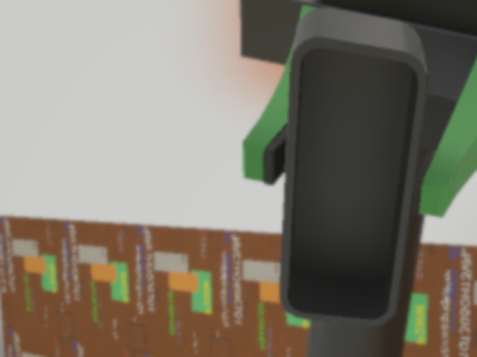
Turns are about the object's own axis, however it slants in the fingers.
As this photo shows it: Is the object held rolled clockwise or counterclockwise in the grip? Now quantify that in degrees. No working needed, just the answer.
2 deg clockwise
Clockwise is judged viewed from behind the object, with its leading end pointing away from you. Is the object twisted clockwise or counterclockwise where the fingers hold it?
counterclockwise
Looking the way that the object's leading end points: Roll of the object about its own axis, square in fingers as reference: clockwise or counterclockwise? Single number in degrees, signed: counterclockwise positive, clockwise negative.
+2
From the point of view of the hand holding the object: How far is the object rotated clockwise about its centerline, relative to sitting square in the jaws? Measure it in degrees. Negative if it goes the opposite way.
-2
